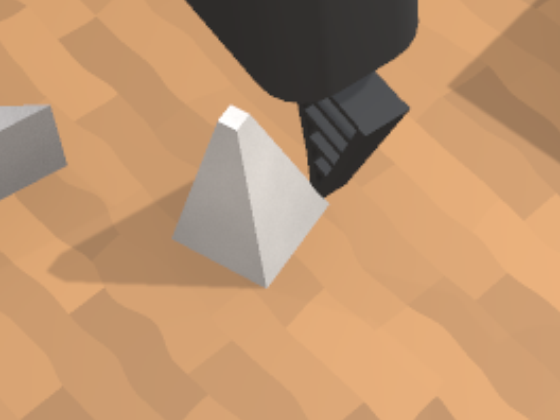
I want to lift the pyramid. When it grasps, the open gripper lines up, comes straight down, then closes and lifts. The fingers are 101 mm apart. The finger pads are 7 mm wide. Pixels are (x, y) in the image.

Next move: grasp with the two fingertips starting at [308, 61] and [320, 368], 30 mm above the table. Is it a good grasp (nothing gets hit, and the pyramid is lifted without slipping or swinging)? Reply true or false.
false
